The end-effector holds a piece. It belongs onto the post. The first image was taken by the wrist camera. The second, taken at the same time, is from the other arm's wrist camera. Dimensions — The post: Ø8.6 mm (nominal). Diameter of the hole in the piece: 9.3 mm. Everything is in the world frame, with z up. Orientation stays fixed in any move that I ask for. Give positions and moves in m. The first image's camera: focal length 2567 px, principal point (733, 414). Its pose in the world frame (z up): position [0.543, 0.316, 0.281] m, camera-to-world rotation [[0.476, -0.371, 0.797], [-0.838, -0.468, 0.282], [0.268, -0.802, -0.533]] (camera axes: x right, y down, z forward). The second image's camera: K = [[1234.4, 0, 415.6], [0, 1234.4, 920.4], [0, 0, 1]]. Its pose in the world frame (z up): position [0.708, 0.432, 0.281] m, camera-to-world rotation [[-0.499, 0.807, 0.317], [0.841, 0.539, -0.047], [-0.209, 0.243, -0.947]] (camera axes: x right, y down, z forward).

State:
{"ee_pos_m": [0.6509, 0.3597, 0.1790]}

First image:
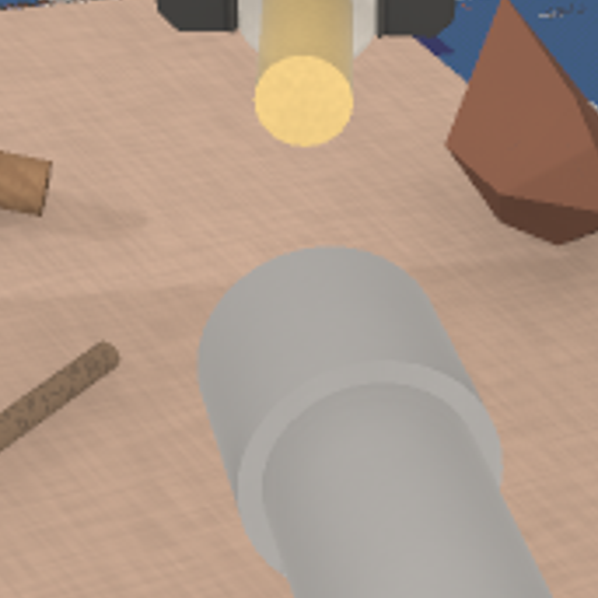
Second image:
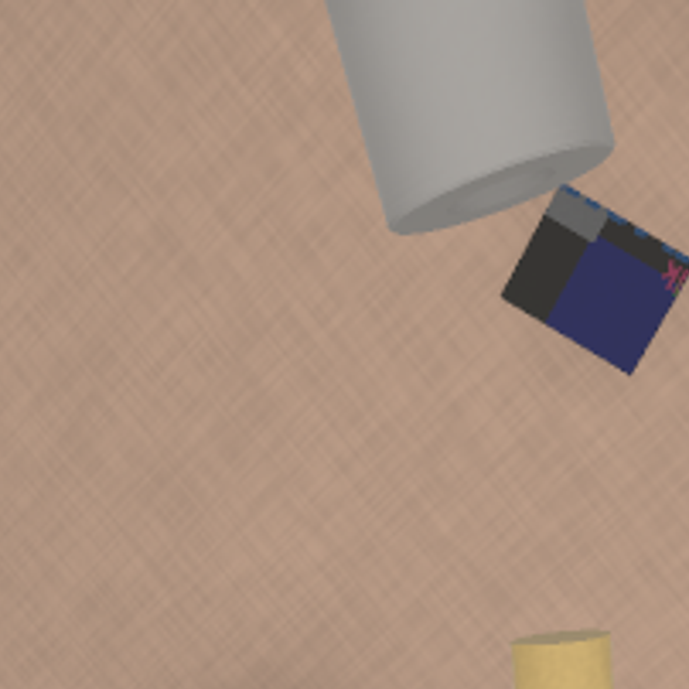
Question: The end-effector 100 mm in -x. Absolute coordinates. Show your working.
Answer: Now at [0.6509, 0.3597, 0.1790]
Move by [-0.1000, 0.0000, 0.0000]
x: 0.6509 - 0.1000 = 0.5509
y: 0.3597 + 0.0000 = 0.3597
z: 0.1790 + 0.0000 = 0.1790
Answer: [0.5509, 0.3597, 0.1790]

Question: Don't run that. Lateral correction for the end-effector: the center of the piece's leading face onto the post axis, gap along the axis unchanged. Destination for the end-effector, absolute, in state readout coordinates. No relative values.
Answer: [0.6497, 0.3625, 0.1853]
